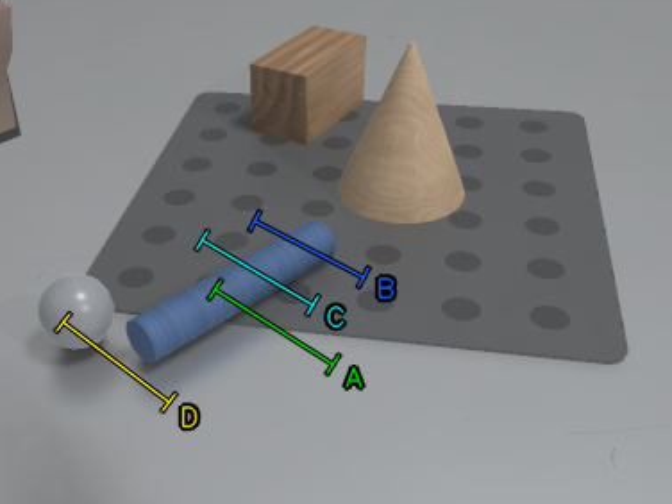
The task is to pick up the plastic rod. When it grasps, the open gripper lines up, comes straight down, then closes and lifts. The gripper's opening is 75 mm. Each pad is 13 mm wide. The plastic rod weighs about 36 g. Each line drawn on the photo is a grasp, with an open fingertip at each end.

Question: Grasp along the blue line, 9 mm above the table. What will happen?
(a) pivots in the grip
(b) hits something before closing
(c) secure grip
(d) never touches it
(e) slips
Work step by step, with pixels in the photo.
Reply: Open fingertips: (254, 220) and (363, 277)
Way in: clear.
The fingers overlap it by 12 mm from their tips.
Width at the pads: 20 mm
Once gripped, the pads press on it head-on.
Weight: about 36 g
Center of mass: (236, 287), 49 mm horizontally from the middle of where it's gripped
The pads can hold that.
Answer: c
